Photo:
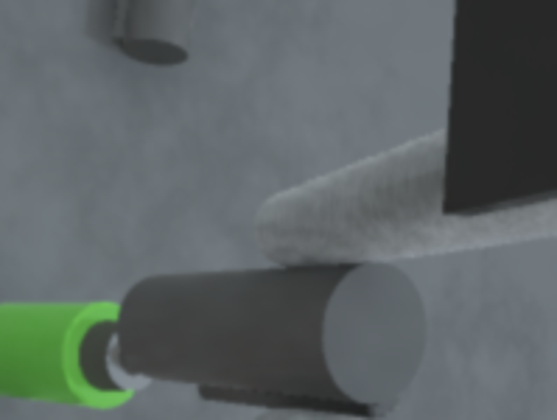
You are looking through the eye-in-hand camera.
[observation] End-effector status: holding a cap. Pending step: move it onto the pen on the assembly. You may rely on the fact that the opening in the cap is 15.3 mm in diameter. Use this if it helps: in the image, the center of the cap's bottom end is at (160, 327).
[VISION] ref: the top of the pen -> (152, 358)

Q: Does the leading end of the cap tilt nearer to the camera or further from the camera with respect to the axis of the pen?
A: Further
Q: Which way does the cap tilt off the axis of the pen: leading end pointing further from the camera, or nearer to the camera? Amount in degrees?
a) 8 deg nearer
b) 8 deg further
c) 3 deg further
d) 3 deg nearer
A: b
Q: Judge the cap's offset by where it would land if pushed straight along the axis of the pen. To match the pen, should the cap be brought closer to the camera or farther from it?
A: Farther
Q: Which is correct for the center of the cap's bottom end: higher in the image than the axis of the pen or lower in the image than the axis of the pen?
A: Higher
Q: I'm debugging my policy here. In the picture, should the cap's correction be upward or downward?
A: Downward
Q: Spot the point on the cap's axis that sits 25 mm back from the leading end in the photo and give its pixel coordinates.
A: (250, 329)
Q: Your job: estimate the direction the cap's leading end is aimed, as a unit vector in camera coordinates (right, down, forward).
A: [-0.52, -0.09, 0.85]
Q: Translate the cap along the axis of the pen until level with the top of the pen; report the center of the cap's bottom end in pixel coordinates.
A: (106, 326)
